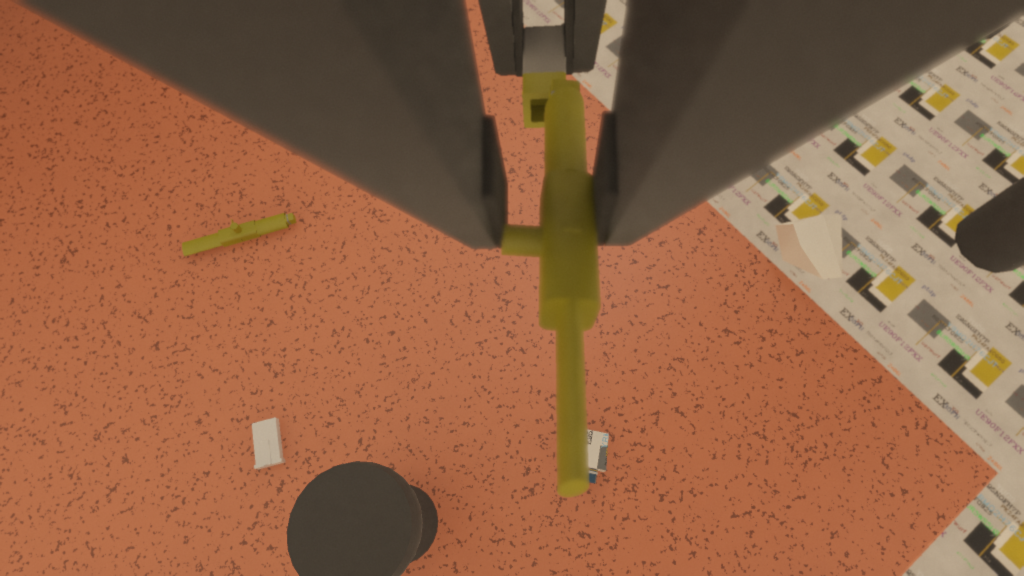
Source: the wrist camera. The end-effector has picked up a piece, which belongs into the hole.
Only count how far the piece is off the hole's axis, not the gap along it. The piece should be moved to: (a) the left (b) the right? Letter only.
a
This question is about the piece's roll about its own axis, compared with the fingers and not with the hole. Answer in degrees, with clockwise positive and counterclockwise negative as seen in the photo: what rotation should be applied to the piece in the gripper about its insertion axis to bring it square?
-7.6°
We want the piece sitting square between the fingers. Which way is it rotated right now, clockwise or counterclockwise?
Right now it's rotated clockwise, by 7.6°.
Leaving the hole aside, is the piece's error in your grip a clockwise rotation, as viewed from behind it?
Yes
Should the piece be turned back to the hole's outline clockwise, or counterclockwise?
counterclockwise
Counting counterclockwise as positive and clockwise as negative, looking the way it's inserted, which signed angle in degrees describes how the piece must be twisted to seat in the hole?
7.6°
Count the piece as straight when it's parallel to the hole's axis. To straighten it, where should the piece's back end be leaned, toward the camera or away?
It should be leaned toward the camera.
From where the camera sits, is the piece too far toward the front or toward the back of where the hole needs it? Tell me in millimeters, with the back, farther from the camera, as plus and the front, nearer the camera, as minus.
-5.1 mm
